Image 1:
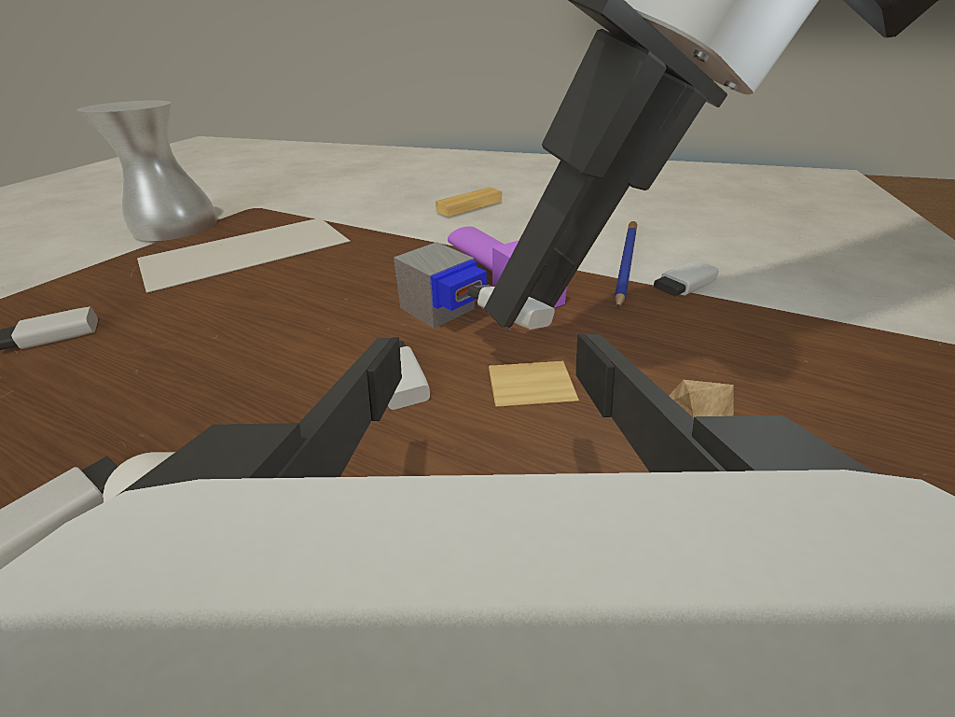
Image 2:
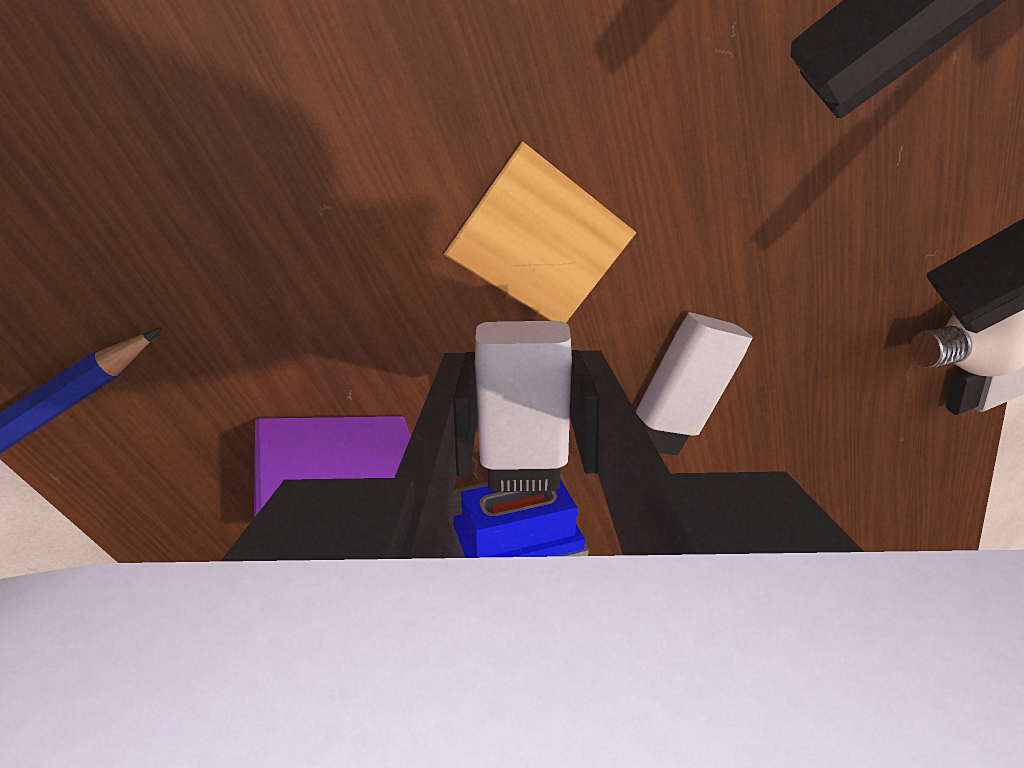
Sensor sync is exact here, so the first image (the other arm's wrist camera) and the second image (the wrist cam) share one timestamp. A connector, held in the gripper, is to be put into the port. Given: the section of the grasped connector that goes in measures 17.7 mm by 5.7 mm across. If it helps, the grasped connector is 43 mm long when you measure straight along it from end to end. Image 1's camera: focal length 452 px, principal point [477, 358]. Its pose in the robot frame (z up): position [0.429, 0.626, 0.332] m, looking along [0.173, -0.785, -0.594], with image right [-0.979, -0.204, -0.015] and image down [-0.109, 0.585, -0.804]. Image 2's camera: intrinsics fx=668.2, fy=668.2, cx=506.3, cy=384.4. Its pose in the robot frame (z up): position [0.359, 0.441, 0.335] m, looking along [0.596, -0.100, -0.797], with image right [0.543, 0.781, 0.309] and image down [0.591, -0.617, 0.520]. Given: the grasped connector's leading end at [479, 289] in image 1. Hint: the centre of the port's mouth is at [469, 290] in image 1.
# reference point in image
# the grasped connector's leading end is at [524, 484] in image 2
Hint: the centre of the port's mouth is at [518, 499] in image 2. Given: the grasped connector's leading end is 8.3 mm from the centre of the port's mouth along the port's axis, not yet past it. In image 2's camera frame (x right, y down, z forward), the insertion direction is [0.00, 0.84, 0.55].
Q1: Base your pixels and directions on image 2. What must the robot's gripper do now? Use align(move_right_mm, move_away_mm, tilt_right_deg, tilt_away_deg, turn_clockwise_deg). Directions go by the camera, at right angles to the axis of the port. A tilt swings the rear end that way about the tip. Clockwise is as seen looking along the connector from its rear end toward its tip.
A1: align(-1.3, 3.5, 1, 1, -18)

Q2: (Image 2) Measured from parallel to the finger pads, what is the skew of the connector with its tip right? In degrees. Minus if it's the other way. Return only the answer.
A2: 0.0
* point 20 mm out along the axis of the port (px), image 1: [494, 303]
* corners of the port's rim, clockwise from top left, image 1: [456, 291], [480, 280], [481, 290], [456, 301]
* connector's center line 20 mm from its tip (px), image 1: [506, 302]
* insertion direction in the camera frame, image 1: [-0.68, -0.43, 0.59]
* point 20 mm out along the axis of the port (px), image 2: [519, 437]
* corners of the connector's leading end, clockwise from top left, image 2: [488, 477], [559, 476], [560, 491], [488, 492]
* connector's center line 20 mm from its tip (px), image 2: [523, 419]
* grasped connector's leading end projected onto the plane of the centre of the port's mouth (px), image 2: [523, 509]
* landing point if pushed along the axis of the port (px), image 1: [468, 284]

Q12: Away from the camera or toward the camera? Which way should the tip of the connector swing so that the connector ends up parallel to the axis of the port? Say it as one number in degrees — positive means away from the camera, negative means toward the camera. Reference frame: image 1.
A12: 1.1
